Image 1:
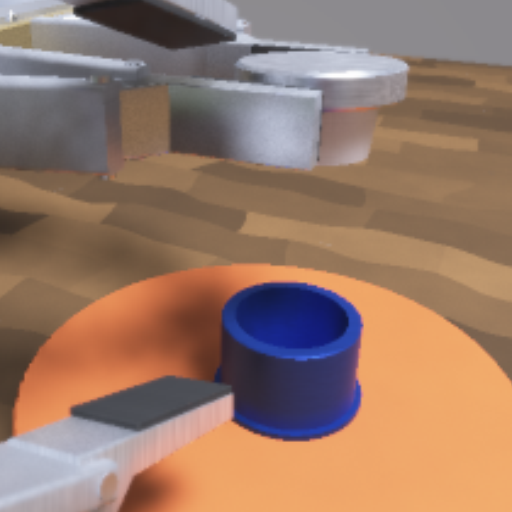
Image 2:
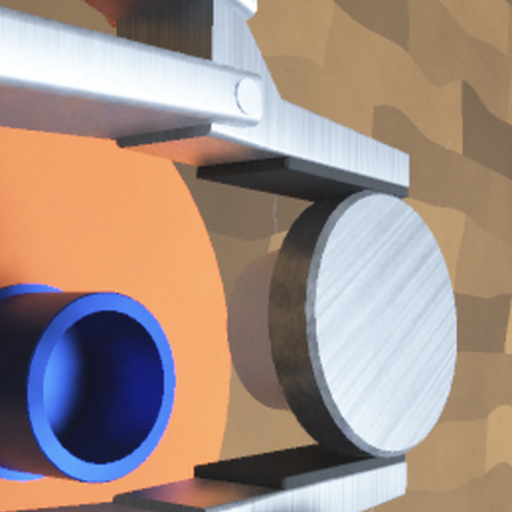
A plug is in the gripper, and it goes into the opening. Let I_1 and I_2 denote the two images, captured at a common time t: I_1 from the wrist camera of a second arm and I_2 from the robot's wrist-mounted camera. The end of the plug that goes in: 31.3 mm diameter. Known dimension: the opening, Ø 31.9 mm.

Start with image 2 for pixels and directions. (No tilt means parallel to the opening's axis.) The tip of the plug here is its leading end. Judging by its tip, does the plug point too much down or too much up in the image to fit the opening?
down
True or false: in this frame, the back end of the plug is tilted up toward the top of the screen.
True
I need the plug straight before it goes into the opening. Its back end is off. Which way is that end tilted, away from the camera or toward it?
Toward the camera.
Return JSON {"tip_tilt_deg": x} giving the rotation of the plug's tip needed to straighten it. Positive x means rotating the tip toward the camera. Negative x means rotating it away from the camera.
{"tip_tilt_deg": 2}
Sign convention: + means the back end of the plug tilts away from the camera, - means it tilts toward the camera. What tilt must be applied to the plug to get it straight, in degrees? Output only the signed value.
+2
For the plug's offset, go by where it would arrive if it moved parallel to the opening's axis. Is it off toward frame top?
Yes
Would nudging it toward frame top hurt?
Yes
